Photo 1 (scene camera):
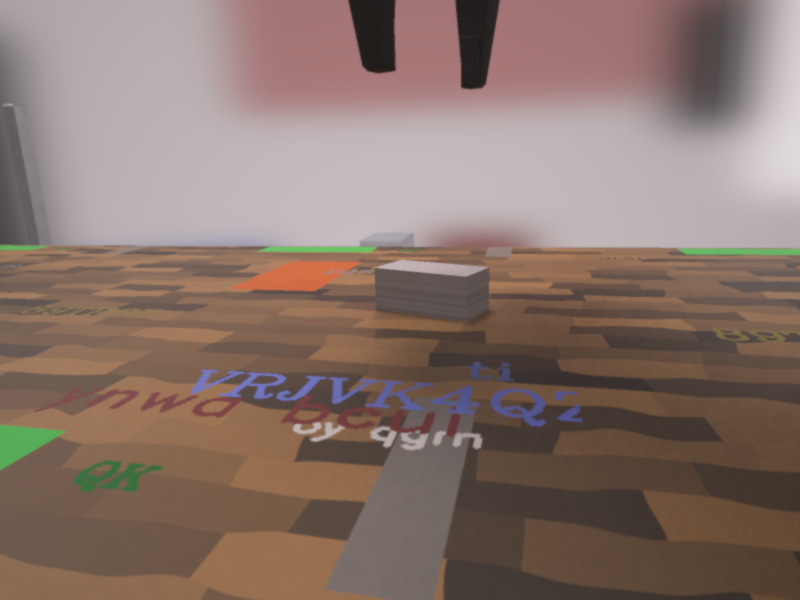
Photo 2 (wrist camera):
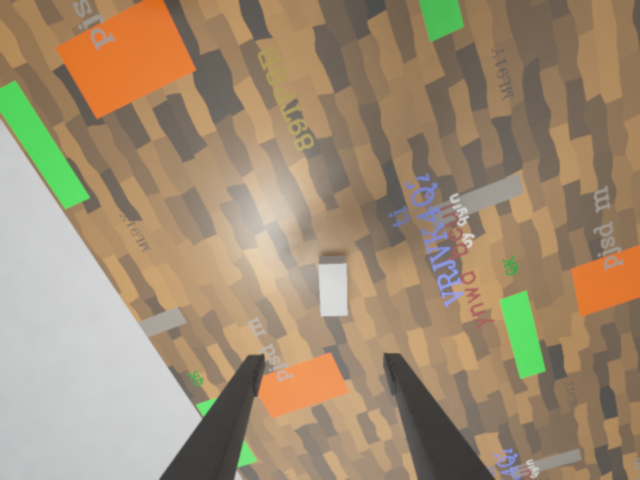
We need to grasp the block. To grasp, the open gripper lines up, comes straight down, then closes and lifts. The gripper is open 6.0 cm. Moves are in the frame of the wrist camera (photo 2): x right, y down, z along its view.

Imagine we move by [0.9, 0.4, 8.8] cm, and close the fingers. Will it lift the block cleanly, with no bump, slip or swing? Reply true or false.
false

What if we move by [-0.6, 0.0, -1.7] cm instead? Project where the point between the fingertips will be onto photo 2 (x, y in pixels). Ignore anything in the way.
[310, 373]

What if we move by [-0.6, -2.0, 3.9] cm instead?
[314, 303]

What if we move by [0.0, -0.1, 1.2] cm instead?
[323, 349]

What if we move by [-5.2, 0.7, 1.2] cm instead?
[229, 362]

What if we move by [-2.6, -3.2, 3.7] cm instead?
[281, 285]

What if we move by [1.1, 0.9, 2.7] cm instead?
[341, 356]

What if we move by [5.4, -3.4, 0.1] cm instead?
[429, 292]

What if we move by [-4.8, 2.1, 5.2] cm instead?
[252, 358]
